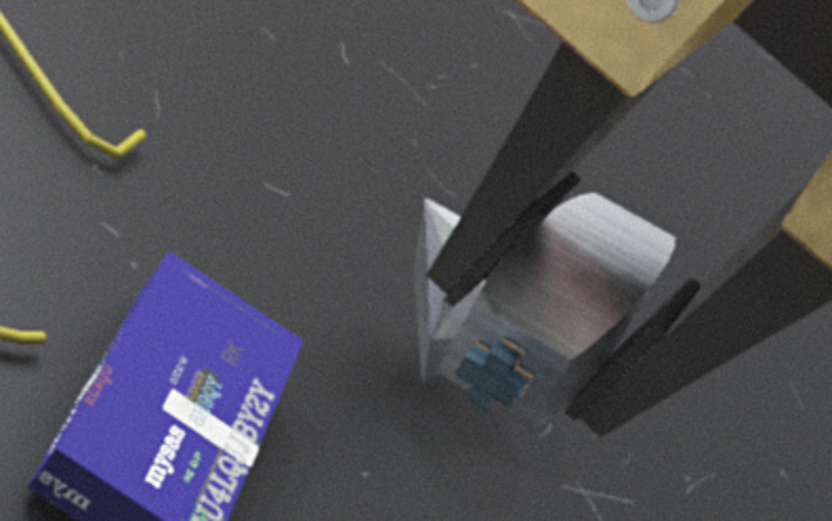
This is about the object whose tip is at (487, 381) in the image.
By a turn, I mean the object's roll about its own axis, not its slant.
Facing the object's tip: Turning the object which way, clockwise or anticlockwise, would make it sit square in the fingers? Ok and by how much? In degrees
13° clockwise
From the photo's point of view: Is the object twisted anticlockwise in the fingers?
Yes
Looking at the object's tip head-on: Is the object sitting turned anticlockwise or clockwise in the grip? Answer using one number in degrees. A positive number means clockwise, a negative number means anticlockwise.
-13
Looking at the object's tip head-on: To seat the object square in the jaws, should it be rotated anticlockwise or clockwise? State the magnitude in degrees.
13° clockwise
